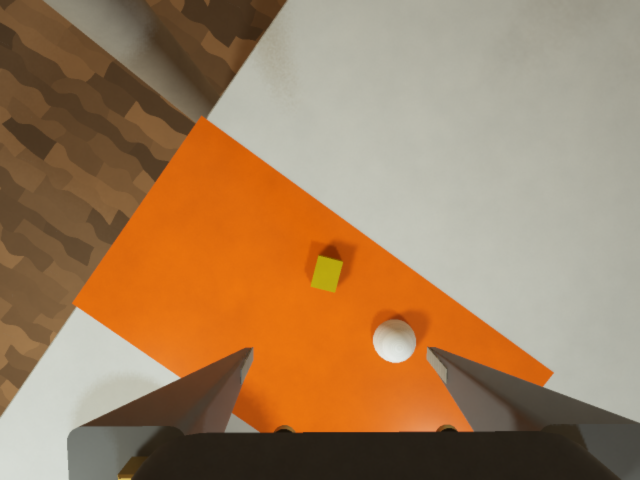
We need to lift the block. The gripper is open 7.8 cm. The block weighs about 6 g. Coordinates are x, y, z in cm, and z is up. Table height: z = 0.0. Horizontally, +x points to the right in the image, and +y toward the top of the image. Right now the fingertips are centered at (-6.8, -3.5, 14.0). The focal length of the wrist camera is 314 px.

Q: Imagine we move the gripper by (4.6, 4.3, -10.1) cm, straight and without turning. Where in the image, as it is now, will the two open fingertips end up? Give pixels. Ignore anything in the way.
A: (339, 242) and (442, 242)

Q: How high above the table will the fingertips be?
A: 3.9 cm

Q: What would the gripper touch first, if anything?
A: Nothing
